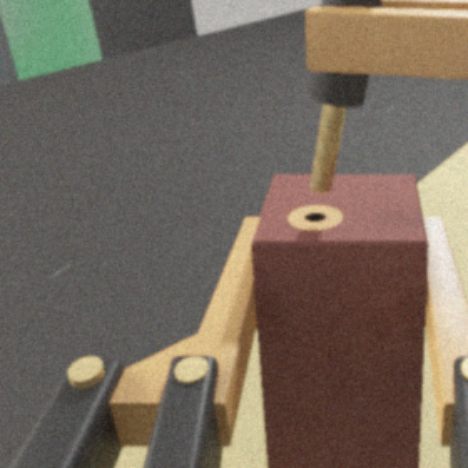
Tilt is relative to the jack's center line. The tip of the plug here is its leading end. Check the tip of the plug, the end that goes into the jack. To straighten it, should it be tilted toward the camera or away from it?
Toward the camera
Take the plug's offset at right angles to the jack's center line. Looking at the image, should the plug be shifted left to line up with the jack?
Yes
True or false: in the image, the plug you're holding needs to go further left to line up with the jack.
True
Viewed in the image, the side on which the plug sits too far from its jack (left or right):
Right
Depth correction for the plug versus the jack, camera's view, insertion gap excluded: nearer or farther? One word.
nearer
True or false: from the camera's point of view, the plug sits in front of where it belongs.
False
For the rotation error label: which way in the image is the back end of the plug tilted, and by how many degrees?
Right, 10°
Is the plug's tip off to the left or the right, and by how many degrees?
The left, 10°
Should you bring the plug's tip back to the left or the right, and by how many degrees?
The right, 10°
